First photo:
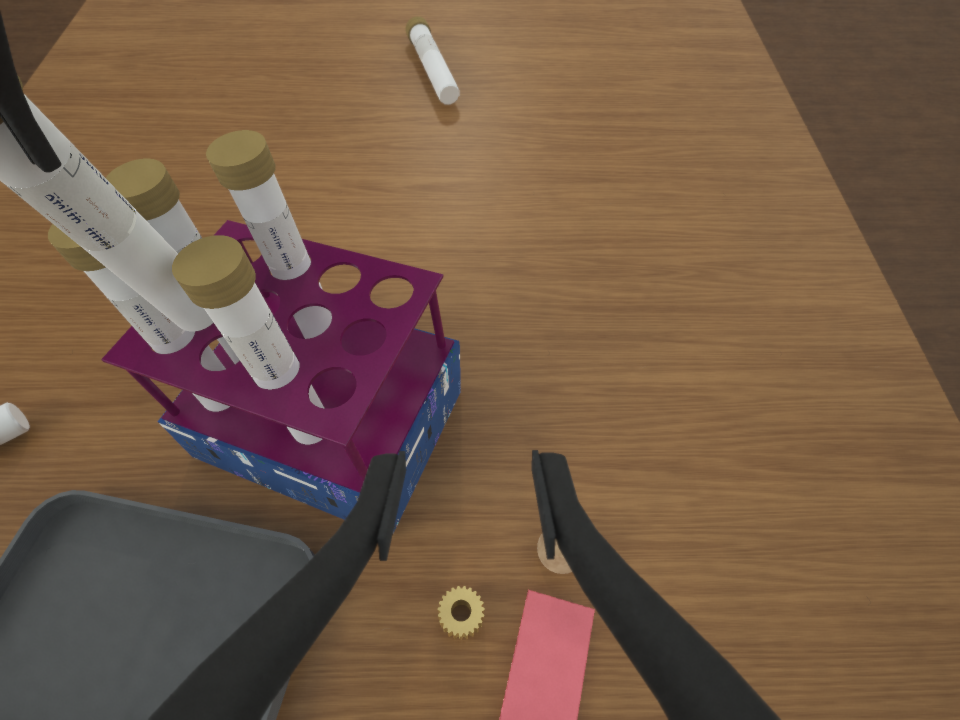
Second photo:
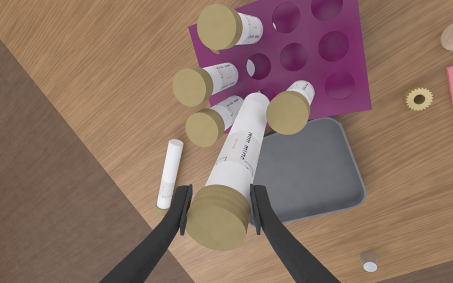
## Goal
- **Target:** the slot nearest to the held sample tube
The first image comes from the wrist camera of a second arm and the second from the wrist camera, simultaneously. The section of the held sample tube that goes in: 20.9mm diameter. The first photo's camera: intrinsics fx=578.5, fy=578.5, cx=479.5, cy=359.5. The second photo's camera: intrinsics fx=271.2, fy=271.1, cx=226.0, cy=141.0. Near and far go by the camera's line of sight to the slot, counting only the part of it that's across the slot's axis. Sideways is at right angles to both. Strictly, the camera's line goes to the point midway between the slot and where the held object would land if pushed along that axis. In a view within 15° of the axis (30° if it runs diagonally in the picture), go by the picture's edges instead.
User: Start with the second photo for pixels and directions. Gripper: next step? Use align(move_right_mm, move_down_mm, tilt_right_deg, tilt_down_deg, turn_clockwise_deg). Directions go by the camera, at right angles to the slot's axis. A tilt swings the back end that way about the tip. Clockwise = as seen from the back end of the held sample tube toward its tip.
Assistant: align(1.2, 2.3, -8, -10, 0)
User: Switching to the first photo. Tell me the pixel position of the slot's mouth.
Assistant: [222, 351]
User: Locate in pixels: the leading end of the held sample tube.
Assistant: [198, 310]
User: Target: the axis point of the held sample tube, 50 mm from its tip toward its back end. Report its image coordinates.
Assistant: [127, 245]
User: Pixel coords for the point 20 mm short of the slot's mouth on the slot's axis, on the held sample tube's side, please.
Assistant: [203, 325]
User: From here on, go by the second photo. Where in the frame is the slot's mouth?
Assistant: [266, 100]
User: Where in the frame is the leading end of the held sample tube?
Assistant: [256, 105]
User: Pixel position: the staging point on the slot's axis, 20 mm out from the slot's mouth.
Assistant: [260, 106]
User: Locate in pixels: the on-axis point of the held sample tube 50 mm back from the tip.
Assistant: [246, 135]
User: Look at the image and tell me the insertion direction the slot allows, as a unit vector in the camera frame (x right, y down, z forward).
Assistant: [0.36, -0.33, 0.87]
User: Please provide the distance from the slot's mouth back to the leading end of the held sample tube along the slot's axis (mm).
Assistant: 27 mm
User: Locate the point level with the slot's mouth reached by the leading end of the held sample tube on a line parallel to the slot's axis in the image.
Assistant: [264, 98]
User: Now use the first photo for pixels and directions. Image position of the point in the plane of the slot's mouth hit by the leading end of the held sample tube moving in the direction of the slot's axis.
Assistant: [224, 347]
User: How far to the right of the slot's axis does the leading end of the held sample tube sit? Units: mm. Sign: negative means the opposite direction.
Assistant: 2
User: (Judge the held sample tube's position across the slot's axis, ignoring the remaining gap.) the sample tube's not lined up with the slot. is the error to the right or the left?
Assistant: to the right
